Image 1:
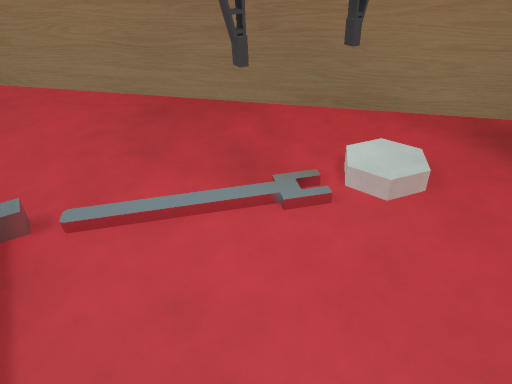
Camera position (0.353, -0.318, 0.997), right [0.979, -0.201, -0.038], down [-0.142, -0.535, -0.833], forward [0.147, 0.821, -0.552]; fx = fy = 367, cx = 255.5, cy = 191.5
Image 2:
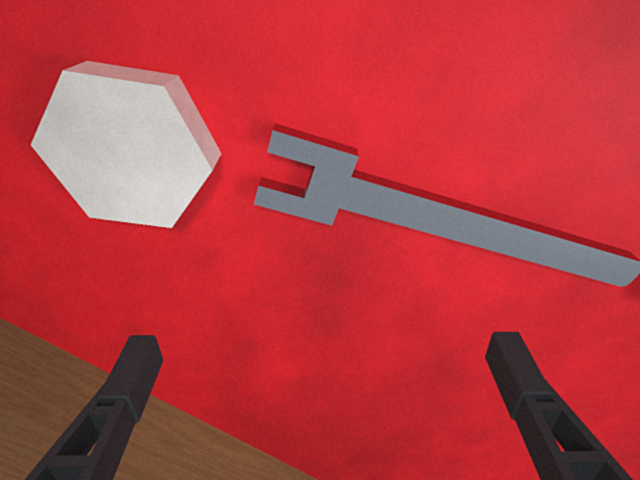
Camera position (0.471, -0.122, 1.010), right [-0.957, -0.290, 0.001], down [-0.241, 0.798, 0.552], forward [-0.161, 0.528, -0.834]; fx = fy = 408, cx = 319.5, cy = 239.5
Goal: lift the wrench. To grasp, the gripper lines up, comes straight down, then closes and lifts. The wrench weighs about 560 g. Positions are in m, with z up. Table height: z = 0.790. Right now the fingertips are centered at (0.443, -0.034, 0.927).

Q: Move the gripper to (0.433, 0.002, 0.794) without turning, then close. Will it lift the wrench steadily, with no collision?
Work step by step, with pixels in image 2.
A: Open fingertips: (242, 222) and (398, 221)
Their height above the table: 0.004 m
Way in: a finger hits the wrench at (412, 219).
Answer: No

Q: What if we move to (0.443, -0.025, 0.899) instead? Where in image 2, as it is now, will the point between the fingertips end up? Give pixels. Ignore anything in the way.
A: (315, 303)

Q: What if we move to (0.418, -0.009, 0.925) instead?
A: (375, 405)

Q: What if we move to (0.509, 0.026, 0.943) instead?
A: (65, 469)

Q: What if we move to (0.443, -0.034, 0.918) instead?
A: (323, 323)
